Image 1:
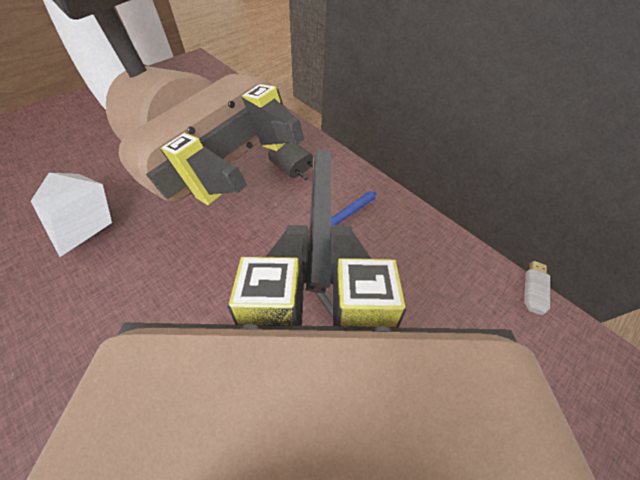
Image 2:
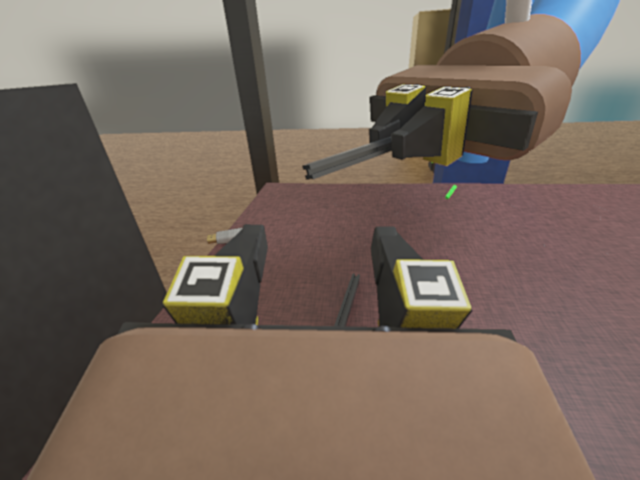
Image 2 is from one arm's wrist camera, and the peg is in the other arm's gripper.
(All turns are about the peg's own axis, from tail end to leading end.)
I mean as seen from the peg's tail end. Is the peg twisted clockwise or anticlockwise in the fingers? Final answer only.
clockwise
